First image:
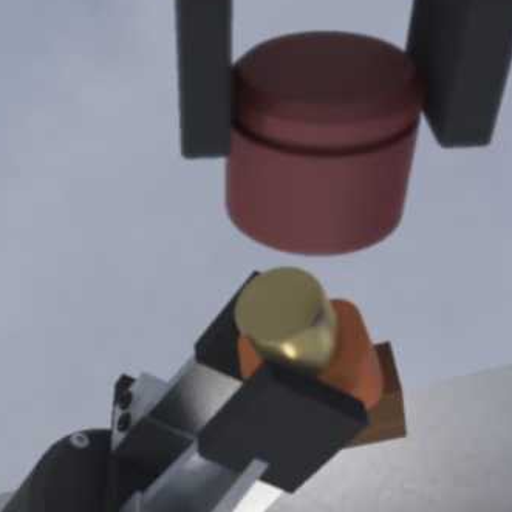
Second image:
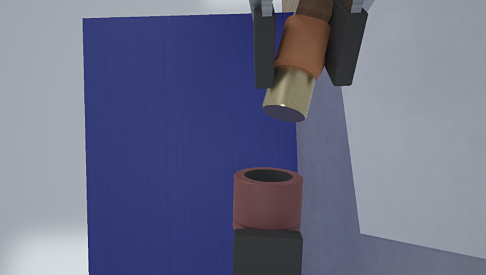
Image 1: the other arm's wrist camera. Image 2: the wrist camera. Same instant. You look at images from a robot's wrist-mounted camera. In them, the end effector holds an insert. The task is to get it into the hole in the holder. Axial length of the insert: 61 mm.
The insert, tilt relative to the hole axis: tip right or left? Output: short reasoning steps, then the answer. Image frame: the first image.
Tip at (278, 303)
30 mm back along its center line: (316, 373)
If it were straight, that would be at (271, 407)
The difference has a component of 42.6 px right
At about 4.68 px/mm, that's 42.6 / 4.68 = 9.1 mm
Its tail end leans asin(9.1 / 30) = 18° that way, so its tip points left
=> left

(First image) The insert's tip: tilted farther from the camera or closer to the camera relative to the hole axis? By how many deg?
closer, 18 degrees

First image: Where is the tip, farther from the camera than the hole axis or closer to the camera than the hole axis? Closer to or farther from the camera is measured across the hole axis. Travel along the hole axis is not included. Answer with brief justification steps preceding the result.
The first image: tip at (278, 303), hole at (312, 204)
The second image: tip at (283, 114), hole at (268, 175)
Let g be the gap along the axis, d the offset away from the first image's camera, and s the offset to the right in the first image
s ≈ -4.5 mm
In the first image it looks 19.0 mm out along the axis: 0.83 g - 0.56 d - 0.01 s = 19.0
In the second image it looks 4.8 mm across the axis (right is positive): 0.97 d - 0.23 s = 4.8
Solving: g = 25.5 mm, d = 3.9 mm
=> farther

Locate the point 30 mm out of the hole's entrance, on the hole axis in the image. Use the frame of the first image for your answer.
(299, 336)

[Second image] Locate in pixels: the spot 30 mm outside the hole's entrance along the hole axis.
(271, 101)

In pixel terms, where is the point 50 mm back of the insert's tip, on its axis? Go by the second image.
(311, 6)

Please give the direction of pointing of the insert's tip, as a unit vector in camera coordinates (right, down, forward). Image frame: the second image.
[-0.27, 0.94, -0.22]

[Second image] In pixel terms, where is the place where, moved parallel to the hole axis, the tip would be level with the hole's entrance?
(280, 178)

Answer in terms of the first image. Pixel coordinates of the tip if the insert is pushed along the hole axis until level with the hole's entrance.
(285, 190)

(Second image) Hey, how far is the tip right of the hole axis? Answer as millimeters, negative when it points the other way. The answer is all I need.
4.9

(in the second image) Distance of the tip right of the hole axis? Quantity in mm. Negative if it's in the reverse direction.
4.9
